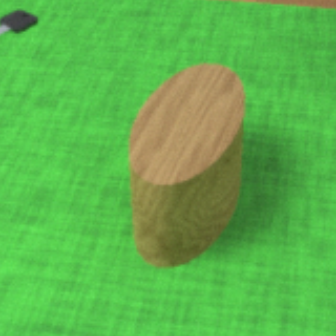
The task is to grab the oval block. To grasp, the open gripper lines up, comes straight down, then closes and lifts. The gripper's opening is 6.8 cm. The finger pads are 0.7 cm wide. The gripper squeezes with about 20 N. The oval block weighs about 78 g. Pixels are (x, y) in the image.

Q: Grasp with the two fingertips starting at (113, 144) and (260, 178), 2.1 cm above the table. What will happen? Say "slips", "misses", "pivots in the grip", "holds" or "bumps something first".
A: holds
